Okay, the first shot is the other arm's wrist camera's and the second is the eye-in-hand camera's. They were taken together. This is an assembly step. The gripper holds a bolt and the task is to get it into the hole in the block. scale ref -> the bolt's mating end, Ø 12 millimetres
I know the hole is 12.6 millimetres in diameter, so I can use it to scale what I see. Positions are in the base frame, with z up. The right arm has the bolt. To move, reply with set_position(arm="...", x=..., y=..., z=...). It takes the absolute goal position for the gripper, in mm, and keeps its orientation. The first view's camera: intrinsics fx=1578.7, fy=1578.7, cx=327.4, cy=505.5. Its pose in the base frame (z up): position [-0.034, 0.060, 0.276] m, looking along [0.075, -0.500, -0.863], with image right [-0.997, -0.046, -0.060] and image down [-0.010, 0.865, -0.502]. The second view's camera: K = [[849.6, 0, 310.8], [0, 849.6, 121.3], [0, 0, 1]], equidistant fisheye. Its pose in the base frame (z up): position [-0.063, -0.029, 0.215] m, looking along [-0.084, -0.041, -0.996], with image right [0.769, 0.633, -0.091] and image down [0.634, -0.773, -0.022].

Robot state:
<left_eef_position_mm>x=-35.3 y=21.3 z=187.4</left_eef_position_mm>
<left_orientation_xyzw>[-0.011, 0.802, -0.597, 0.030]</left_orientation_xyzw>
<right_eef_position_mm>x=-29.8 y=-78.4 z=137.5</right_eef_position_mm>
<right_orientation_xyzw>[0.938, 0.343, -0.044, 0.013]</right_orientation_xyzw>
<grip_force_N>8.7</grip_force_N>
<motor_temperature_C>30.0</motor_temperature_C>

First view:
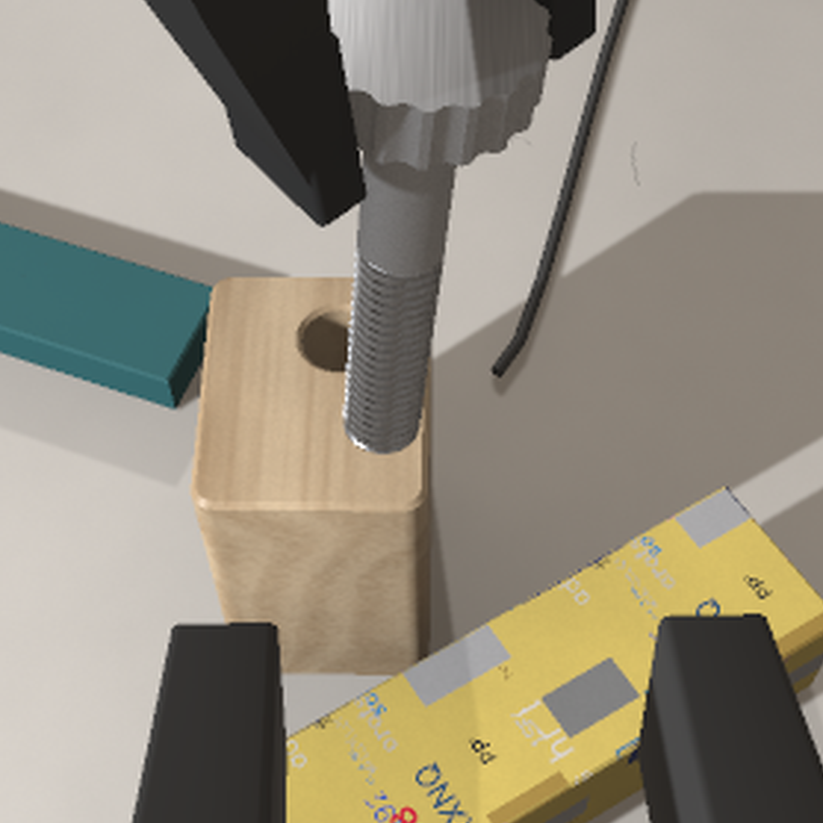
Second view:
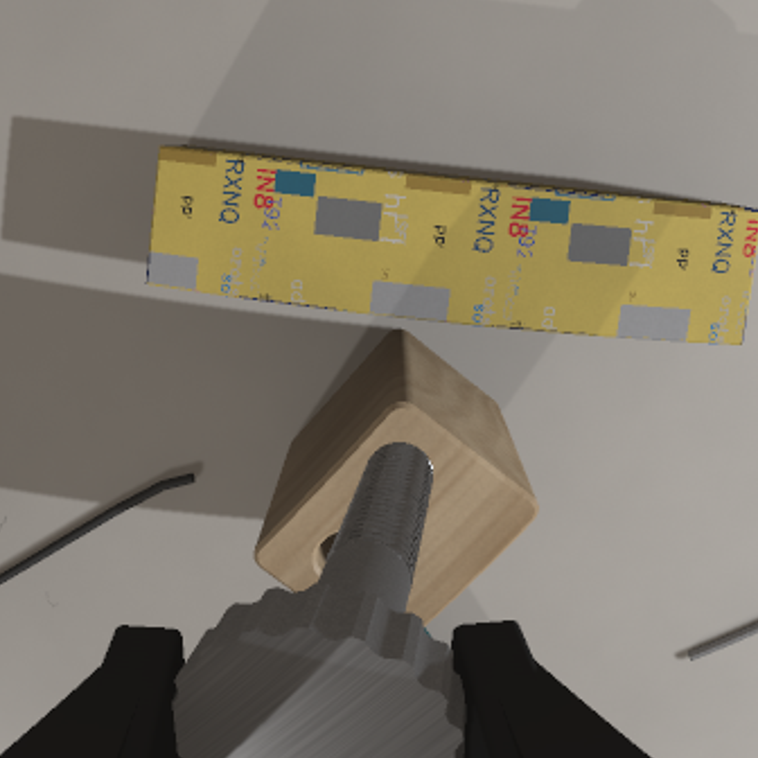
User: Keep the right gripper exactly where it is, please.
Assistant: set_position(arm="right", x=-29.8, y=-78.4, z=137.5)
